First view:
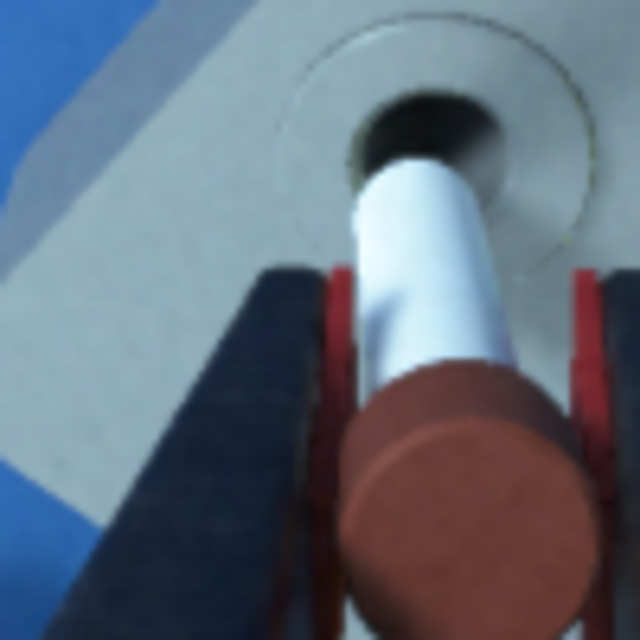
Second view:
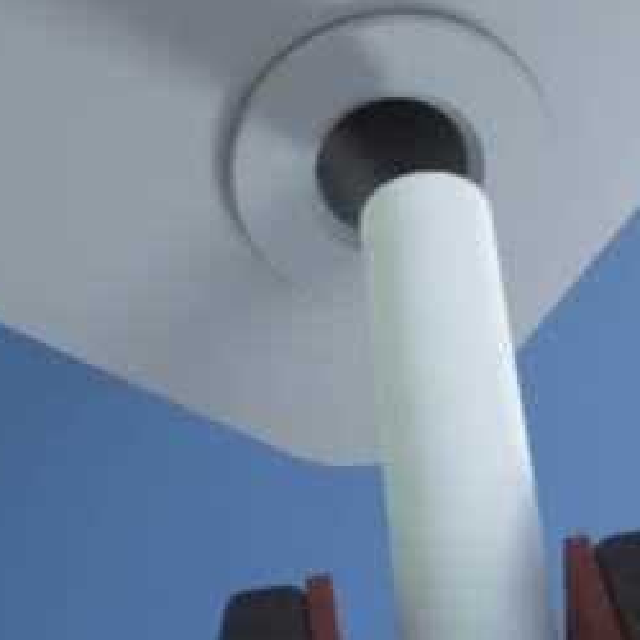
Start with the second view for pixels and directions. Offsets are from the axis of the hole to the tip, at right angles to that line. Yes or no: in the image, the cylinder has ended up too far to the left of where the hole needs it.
No

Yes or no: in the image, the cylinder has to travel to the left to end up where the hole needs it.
Yes

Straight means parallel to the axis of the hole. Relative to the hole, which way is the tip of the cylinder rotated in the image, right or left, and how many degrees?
Right, 6 degrees

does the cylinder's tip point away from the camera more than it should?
no
